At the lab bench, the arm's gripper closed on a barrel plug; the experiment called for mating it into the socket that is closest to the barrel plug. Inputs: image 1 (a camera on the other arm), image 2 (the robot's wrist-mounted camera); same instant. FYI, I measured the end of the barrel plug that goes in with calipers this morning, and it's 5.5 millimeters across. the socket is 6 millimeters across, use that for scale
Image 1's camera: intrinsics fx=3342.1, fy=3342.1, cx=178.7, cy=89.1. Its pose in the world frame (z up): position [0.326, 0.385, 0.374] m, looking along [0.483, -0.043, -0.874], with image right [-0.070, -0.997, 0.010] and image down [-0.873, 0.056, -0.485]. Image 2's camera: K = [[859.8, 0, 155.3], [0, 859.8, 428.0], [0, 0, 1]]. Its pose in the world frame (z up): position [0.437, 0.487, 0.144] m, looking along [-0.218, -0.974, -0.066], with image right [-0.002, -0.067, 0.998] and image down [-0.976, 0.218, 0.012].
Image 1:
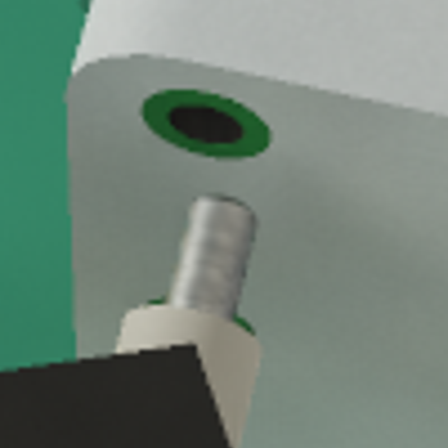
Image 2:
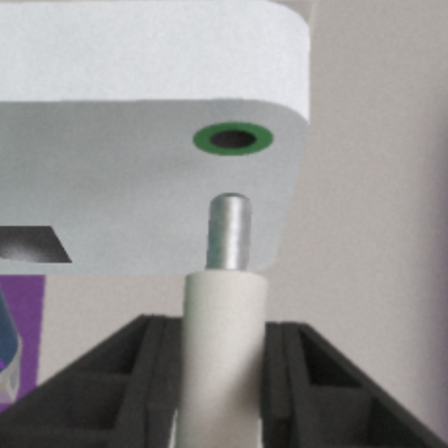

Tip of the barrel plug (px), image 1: x=225, y=206
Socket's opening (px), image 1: x=206, y=124
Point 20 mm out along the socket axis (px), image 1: x=144, y=353
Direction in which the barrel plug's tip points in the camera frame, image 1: [0.23, -0.87, 0.43]
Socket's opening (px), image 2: x=233, y=139
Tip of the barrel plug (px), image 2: x=231, y=197
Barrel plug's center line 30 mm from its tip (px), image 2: x=216, y=426
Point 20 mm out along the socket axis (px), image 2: x=231, y=293
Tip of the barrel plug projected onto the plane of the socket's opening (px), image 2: x=232, y=149
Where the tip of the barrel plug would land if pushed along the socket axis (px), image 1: x=244, y=132
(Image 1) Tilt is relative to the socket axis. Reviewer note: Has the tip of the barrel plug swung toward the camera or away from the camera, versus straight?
The tip has swung 2.9° toward the camera.
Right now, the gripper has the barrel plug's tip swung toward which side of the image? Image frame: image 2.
Right
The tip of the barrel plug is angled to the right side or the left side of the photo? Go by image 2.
It is angled to the right side.
